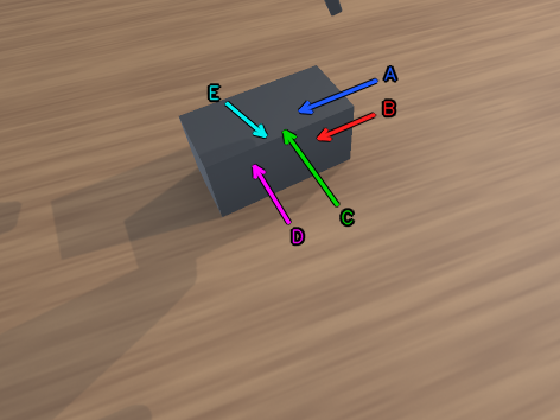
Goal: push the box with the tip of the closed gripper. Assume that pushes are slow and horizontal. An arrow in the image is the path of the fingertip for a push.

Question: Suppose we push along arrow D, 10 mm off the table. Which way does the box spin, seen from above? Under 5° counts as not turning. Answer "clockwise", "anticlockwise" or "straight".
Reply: clockwise
